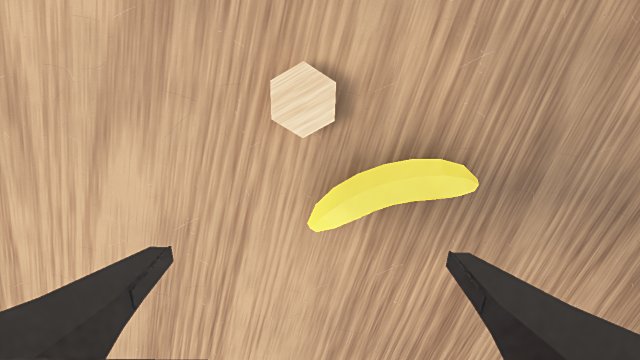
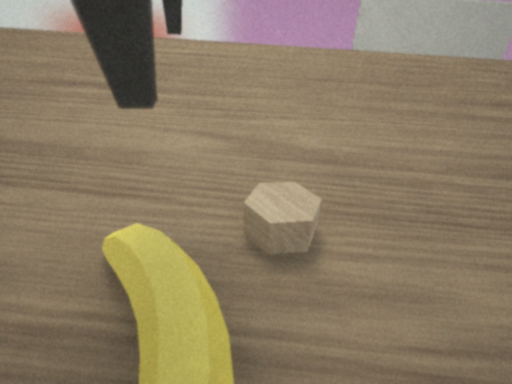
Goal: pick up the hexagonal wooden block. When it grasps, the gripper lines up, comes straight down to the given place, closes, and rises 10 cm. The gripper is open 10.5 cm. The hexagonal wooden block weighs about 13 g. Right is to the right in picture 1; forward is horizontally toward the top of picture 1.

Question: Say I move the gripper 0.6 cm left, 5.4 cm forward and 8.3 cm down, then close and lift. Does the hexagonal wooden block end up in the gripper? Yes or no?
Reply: Yes

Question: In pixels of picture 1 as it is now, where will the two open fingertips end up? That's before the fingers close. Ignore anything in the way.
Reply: [212, 93] and [390, 99]

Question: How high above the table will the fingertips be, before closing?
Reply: 0.8 cm

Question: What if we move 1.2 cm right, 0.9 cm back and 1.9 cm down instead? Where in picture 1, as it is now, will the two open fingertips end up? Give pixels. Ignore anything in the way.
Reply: [222, 245] and [451, 249]

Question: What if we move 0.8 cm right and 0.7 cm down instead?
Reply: [199, 243] and [458, 248]

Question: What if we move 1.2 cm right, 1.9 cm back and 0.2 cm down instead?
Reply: [213, 289] and [467, 293]

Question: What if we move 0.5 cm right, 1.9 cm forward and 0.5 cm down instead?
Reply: [185, 202] and [462, 208]
